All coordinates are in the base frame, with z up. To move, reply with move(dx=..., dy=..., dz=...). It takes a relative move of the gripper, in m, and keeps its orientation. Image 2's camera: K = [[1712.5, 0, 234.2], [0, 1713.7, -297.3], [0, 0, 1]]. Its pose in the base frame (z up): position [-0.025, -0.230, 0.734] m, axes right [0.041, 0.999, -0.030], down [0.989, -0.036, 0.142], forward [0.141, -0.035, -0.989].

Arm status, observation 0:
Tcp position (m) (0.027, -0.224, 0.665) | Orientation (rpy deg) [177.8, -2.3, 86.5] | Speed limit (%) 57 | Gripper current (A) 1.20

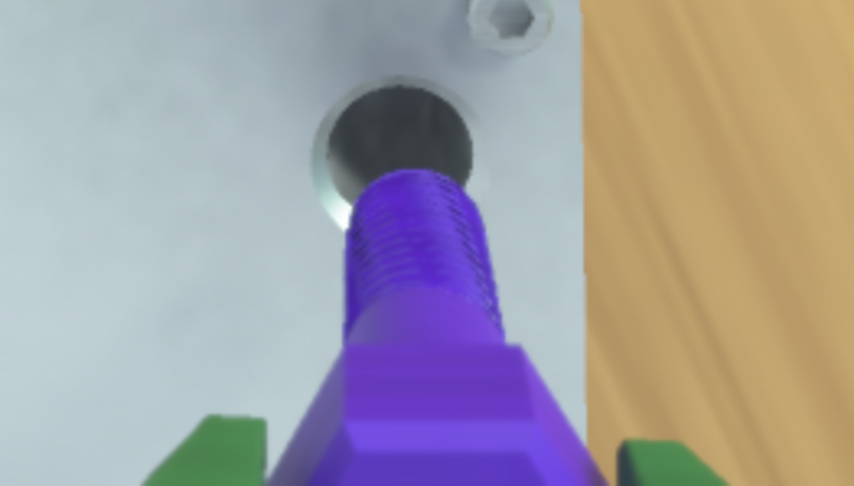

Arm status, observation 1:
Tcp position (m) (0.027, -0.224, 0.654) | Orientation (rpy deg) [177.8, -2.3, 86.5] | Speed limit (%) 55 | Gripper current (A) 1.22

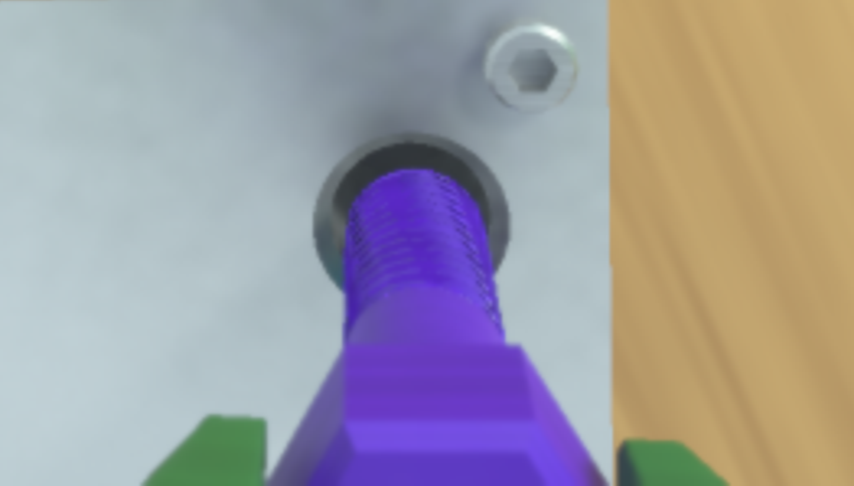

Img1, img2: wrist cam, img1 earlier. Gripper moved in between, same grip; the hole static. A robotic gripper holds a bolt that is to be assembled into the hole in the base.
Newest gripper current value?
1.22 A
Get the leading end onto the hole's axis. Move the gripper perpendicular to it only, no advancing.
move(dx=0.000, dy=0.000, dz=0.000)
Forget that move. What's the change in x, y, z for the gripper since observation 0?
(0.000, 0.000, -0.011)
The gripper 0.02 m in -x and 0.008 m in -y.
move(dx=-0.020, dy=-0.008, dz=0.000)
